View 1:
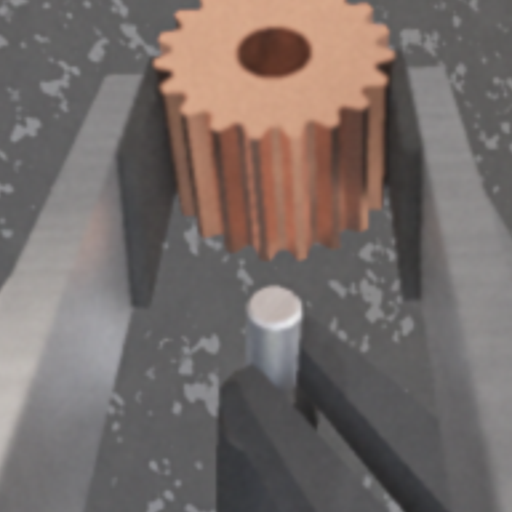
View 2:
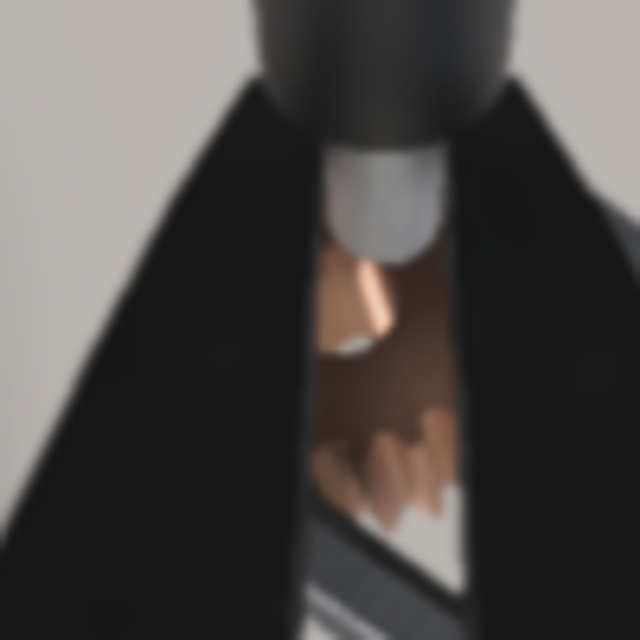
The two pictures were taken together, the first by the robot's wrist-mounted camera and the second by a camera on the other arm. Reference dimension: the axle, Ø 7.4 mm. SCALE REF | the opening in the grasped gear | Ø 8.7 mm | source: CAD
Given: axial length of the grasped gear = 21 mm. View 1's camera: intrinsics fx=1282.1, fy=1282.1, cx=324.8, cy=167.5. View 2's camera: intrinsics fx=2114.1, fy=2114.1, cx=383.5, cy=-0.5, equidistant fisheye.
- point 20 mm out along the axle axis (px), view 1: [280, 200]
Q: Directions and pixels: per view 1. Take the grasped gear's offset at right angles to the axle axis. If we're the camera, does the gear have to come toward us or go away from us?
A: toward us
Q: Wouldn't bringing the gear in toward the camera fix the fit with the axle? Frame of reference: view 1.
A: Yes
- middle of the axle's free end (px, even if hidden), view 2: [383, 217]
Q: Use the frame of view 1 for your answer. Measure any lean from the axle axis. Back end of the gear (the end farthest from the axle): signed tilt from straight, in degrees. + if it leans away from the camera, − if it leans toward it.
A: -4°
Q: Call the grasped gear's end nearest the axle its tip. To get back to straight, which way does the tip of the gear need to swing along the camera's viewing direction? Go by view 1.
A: Toward the camera
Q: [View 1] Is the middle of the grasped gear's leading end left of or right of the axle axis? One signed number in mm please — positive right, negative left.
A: 0.0
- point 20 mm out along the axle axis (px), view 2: [383, 324]
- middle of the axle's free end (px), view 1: [274, 305]
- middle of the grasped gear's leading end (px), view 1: [282, 176]
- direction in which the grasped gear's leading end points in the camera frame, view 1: [0.02, 0.67, 0.74]
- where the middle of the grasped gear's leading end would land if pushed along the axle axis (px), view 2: [333, 187]
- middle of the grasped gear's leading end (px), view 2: [339, 298]
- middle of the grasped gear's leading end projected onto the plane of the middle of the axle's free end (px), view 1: [275, 281]
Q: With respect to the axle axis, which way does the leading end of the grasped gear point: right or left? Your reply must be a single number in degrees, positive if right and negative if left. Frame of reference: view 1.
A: 5
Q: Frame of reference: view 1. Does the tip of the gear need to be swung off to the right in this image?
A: No.
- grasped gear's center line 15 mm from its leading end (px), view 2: [362, 361]
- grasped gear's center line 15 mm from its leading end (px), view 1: [276, 91]
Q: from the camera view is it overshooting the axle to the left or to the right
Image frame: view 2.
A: to the left
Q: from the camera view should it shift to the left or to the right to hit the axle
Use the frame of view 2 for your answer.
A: to the right
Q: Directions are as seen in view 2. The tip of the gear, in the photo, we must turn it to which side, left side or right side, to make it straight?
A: right
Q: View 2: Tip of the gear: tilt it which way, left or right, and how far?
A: 6° to the right
